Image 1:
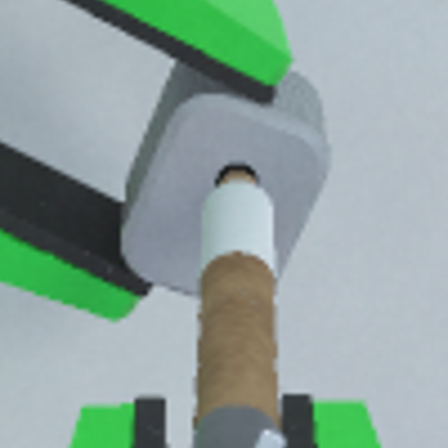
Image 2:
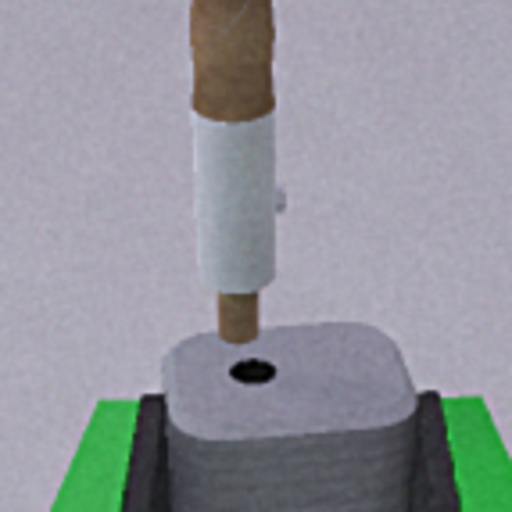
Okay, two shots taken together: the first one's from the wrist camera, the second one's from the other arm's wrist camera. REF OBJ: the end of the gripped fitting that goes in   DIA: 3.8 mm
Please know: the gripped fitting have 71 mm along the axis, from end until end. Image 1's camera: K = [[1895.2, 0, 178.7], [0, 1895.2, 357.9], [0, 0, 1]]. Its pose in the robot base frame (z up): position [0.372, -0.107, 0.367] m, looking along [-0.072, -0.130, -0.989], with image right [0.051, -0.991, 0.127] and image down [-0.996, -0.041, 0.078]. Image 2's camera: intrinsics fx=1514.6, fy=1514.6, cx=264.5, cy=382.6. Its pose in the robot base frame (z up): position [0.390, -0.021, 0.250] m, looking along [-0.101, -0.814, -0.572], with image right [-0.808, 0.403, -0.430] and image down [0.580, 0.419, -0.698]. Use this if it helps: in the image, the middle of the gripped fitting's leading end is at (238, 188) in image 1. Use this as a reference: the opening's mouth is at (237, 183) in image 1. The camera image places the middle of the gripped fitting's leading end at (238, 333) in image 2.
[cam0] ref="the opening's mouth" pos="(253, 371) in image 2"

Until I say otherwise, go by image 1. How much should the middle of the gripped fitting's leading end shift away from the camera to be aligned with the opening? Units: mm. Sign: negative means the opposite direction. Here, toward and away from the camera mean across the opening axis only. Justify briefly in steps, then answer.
Image 1: tip at (238, 188), opening at (237, 183)
Image 2: tip at (238, 333), opening at (253, 371)
Let g be the gap along the axis, d the offset away from image 1's camera, and s the offset to the right in image 1
s ≈ 0.1 mm
In image 1 it looks 0.5 mm out along the axis: 0.4 g + 0.91 d = 0.5
In image 2 it looks 3.5 mm out along the axis: 0.83 g + 0.29 d + 0.47 s = 3.5
Solving: g = 4.7 mm, d = -1.5 mm
Answer: 1.5

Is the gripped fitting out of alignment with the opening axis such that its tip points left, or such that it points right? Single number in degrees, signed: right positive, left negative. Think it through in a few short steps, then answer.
Tip at (238, 188)
50 mm back along its center line: (236, 437)
If it were straight, that would be at (247, 445)
The difference has a component of 11.1 px left
At about 12.66 px/mm, that's 11.1 / 12.66 = 0.9 mm
Its tail end leans asin(0.9 / 50) = 1° that way, so its tip points right
Answer: 1
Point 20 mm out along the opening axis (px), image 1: (240, 267)
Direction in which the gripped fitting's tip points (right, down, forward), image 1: [0.03, -0.47, 0.88]
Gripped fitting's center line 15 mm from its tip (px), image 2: (235, 188)
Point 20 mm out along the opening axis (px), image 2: (251, 179)
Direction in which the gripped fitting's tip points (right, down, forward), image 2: [0.01, 0.82, 0.58]
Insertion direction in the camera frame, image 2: [0.00, 0.83, 0.56]
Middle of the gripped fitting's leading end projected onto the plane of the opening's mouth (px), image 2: (239, 376)
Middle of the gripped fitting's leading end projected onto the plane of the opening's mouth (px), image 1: (237, 169)
